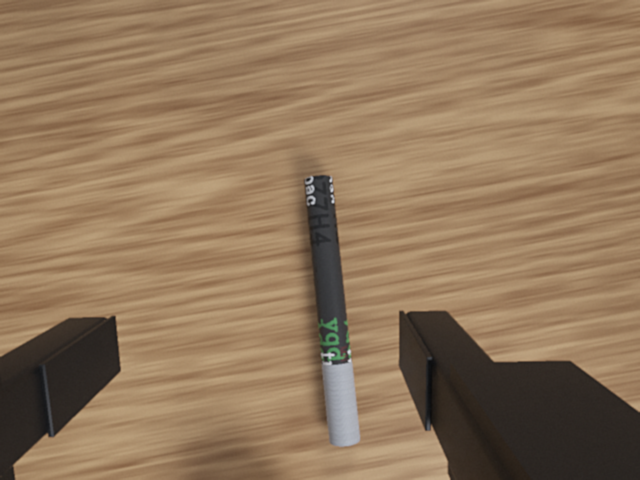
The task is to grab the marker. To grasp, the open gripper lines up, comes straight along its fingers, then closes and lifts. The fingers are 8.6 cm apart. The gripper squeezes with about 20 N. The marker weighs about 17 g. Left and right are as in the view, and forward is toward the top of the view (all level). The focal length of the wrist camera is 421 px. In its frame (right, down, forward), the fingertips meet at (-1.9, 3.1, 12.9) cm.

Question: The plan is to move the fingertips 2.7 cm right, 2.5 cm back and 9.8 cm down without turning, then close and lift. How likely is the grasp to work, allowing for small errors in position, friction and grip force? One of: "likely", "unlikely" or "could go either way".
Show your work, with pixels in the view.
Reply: Open fingertips: (255, 365) and (417, 362)
Their height above the table: 0.8 cm
Way in: clear.
The fingers overlap it by 1.1 cm from their tips.
Width at the pads: 1.6 cm
Once gripped, the pads press on it head-on.
Weight: about 17 g
Center of mass: (331, 305)
The pads can hold that.
Answer: likely
